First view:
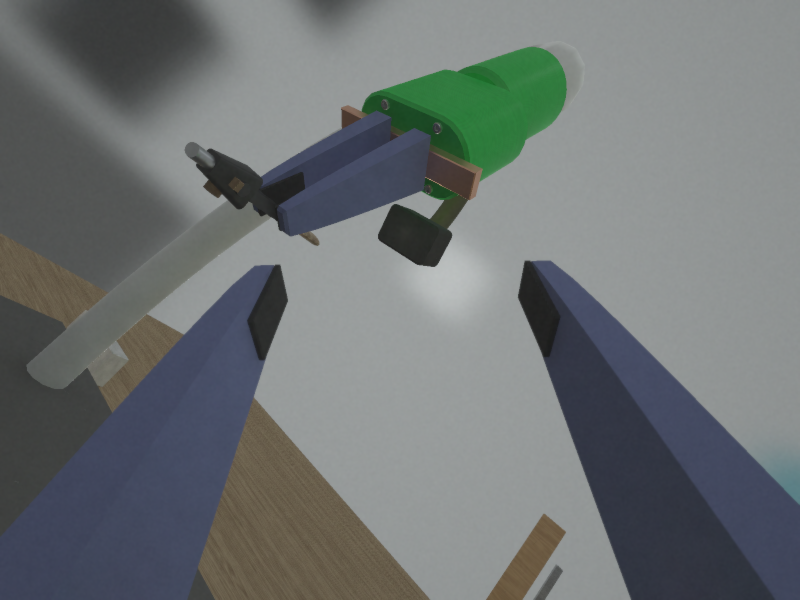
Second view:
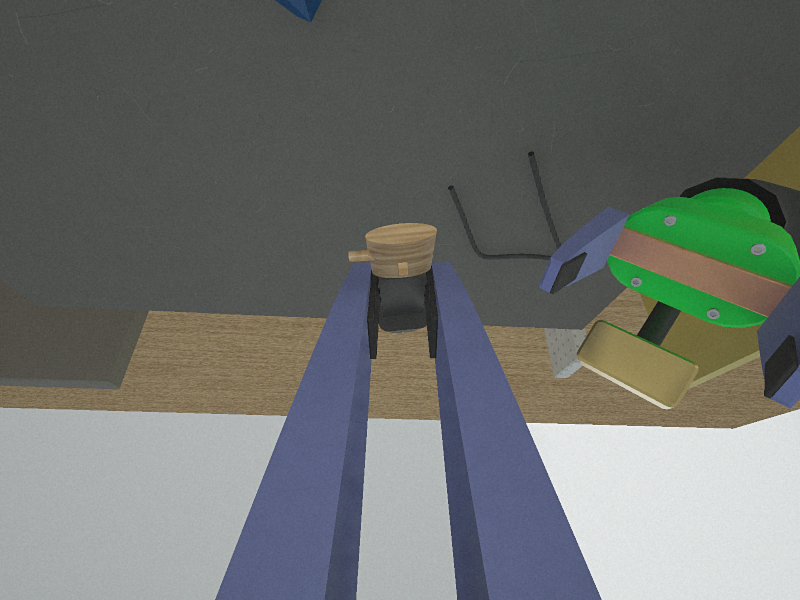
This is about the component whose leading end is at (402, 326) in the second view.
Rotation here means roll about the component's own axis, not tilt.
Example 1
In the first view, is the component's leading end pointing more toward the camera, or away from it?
toward
